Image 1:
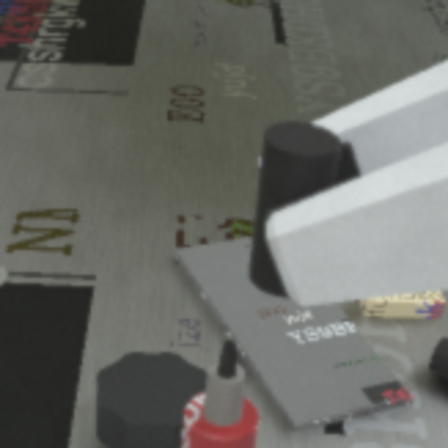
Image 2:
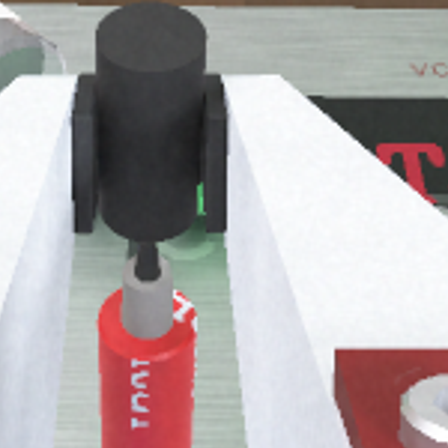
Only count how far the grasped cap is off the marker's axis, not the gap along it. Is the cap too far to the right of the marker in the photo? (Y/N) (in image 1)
Y
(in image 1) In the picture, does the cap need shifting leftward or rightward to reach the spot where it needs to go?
It needs shifting leftward.
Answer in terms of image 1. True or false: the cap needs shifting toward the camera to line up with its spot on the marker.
True
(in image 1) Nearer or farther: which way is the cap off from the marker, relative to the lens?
Farther
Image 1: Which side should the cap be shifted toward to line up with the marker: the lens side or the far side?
the lens side
